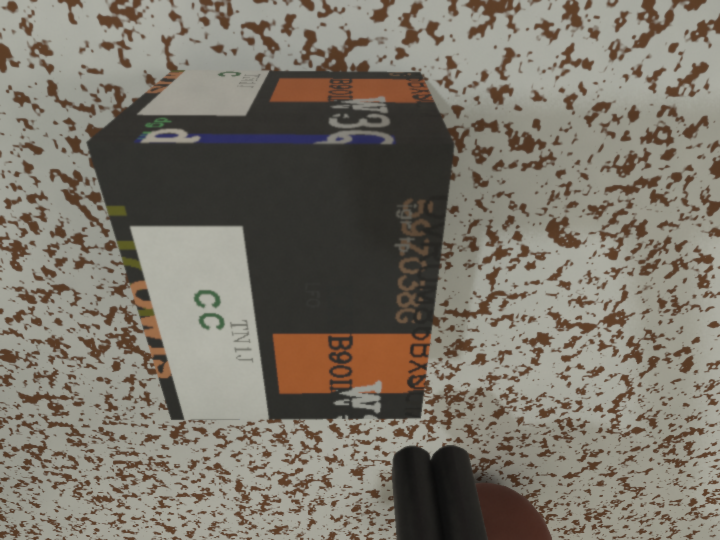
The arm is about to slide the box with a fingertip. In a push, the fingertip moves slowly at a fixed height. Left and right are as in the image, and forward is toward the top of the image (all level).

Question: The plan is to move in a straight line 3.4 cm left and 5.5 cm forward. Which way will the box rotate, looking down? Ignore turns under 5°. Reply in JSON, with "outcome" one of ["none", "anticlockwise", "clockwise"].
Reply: {"outcome": "none"}

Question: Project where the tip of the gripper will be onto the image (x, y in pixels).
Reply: [283, 297]
